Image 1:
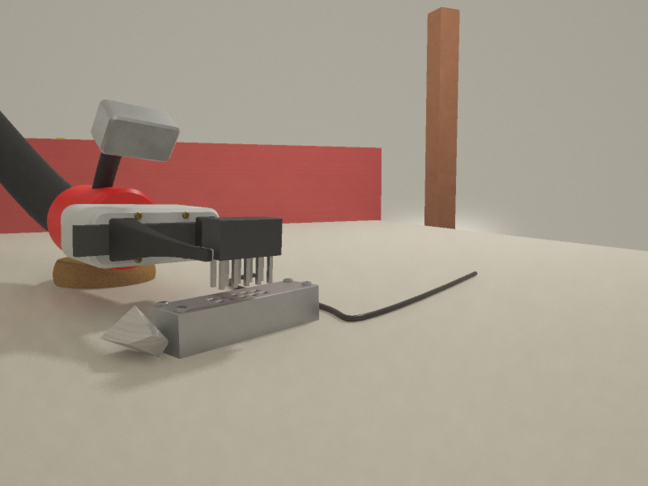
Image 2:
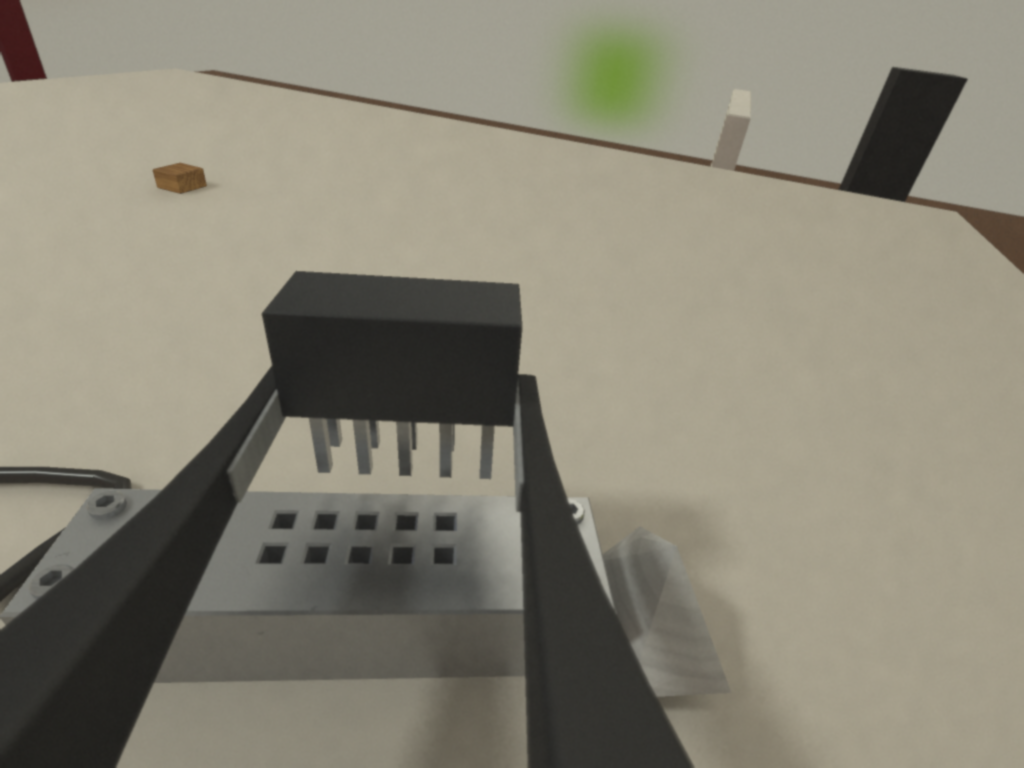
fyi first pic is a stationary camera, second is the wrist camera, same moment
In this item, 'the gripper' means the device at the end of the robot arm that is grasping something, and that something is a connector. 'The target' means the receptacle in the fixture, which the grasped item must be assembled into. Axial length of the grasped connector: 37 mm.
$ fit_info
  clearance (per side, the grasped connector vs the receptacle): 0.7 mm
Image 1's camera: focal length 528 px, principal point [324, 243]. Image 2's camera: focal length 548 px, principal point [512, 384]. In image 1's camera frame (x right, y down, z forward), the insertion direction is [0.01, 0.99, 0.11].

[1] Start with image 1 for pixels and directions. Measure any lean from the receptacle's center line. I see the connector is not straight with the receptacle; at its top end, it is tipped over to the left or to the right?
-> It is tipped to the right.

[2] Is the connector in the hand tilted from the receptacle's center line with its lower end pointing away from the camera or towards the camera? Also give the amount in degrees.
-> 1 degree away

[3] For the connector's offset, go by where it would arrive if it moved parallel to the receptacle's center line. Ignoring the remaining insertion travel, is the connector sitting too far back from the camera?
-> No.

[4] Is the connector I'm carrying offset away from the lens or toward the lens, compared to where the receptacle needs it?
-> It's offset toward the lens.

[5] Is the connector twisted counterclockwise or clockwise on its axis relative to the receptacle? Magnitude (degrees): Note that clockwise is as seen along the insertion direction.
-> 3 degrees clockwise

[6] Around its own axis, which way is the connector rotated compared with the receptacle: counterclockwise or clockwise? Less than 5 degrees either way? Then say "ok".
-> ok

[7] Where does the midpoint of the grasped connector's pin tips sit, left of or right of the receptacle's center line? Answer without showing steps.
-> Right

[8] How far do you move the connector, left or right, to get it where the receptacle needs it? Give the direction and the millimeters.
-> 1.8 mm left
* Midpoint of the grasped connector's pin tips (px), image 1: [242, 284]
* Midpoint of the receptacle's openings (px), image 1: [239, 295]
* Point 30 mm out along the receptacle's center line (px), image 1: [237, 244]
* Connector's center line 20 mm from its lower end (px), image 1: [242, 248]
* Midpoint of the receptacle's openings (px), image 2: [362, 536]
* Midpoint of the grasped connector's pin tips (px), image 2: [408, 458]
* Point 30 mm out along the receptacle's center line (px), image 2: [352, 419]
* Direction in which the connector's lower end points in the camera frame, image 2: [-0.07, 0.83, 0.55]
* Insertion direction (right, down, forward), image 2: [-0.10, 0.81, 0.58]
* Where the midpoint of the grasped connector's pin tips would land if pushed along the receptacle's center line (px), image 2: [409, 489]
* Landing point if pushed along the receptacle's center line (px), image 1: [242, 301]
